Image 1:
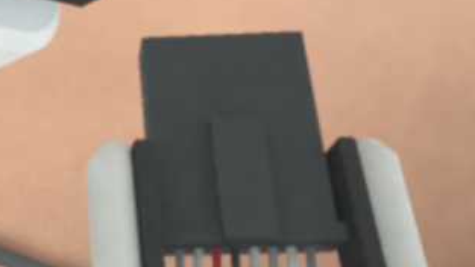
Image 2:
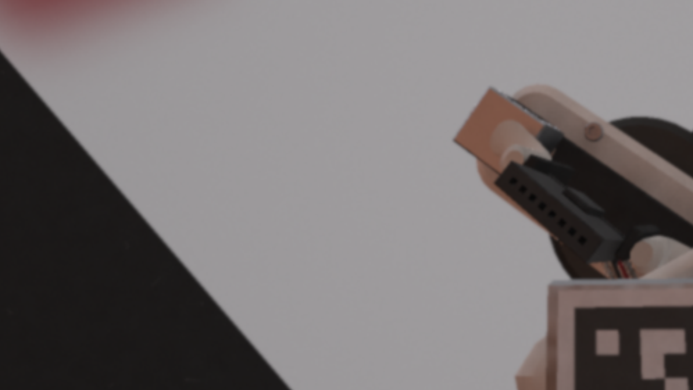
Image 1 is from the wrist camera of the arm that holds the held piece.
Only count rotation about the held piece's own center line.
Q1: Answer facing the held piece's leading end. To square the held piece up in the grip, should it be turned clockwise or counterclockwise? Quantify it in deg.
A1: Counterclockwise, 4°
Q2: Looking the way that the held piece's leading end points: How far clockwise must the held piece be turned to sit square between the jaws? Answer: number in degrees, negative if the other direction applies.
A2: +4
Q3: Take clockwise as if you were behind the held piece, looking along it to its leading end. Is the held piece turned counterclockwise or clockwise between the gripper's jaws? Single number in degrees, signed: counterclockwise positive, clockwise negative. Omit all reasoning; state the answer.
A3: +4
